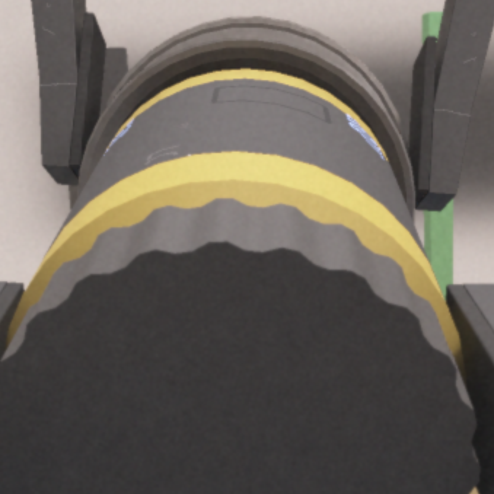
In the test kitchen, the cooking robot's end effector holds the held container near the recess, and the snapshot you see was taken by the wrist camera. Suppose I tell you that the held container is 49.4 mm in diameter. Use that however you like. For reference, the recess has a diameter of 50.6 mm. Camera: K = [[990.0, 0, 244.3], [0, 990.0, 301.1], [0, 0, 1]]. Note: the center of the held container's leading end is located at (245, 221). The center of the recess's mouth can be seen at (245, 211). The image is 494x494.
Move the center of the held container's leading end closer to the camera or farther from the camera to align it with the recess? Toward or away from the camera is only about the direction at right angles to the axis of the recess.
Farther

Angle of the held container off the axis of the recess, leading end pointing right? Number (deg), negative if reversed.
-1

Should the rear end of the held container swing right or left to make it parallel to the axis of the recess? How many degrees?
1 deg left

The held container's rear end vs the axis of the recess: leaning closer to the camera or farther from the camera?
Farther

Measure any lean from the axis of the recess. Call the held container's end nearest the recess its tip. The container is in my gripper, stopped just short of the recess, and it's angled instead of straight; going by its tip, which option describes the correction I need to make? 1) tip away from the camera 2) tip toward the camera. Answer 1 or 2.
1

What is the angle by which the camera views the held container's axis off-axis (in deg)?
19

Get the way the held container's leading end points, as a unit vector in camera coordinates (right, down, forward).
[0.02, -0.40, 0.92]

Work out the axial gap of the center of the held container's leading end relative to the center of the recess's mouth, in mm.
8.6

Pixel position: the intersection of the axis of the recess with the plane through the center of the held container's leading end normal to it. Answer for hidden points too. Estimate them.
(243, 225)

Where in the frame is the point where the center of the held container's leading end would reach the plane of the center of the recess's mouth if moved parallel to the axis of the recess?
(247, 207)
